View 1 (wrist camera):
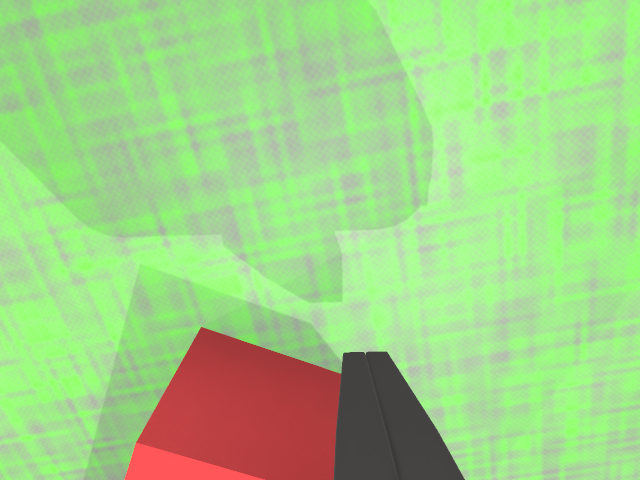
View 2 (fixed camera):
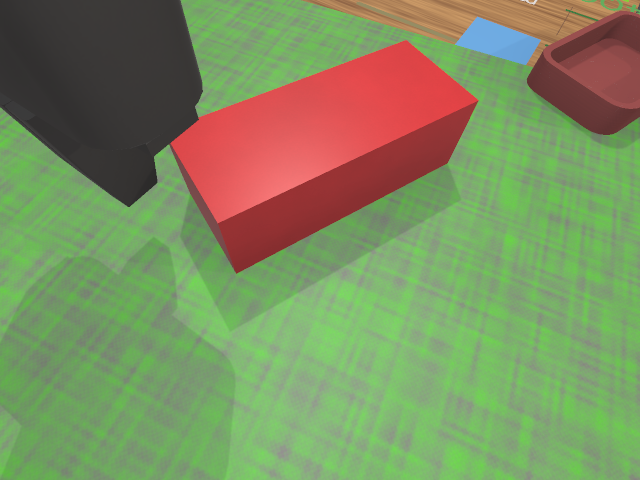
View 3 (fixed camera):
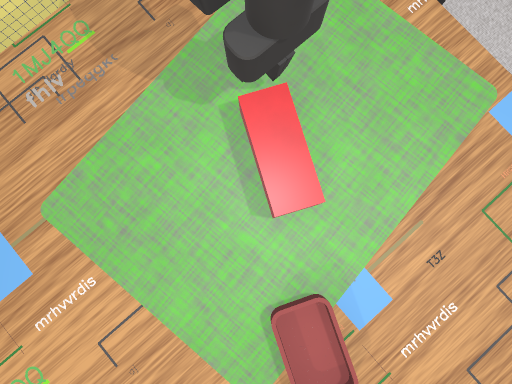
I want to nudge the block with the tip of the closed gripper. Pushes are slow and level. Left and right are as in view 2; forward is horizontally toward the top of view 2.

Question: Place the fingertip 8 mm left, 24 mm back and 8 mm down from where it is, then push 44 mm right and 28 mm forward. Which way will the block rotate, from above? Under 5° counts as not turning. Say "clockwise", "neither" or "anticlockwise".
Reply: neither
